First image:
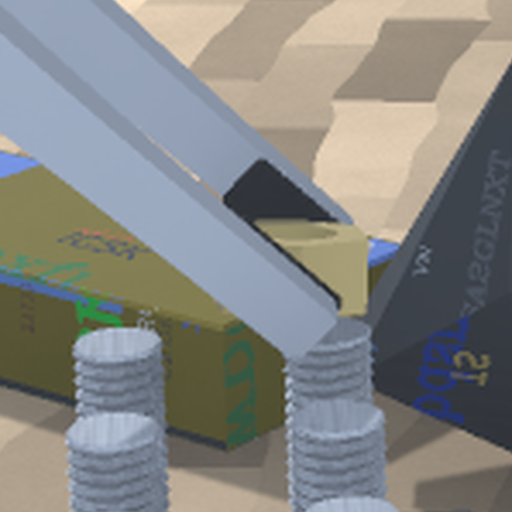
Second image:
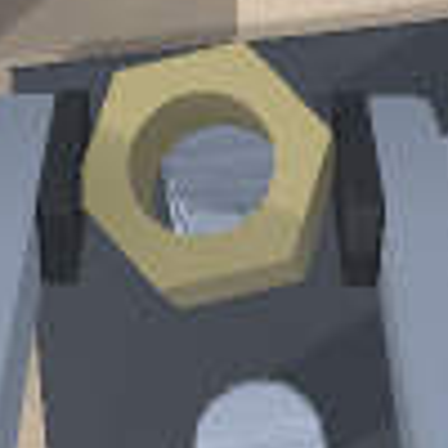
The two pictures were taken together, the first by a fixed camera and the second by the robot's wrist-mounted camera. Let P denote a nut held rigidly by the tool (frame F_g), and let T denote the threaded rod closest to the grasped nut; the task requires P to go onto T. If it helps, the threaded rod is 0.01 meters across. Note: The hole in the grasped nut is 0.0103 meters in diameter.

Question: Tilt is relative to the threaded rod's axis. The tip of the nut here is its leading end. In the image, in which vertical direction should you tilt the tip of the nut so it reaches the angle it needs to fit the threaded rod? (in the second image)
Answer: Up

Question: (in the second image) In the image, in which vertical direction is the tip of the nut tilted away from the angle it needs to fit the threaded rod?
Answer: Down

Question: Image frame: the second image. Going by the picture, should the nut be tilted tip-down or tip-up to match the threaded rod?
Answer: tip-up

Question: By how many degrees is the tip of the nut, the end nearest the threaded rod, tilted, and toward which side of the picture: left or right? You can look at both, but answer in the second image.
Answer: 9° to the right

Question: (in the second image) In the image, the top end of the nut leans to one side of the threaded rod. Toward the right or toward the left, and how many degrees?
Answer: Toward the left, 9°

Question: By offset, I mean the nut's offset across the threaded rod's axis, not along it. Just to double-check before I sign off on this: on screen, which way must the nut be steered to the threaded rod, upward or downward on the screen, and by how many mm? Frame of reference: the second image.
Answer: Upward, 4.2 mm
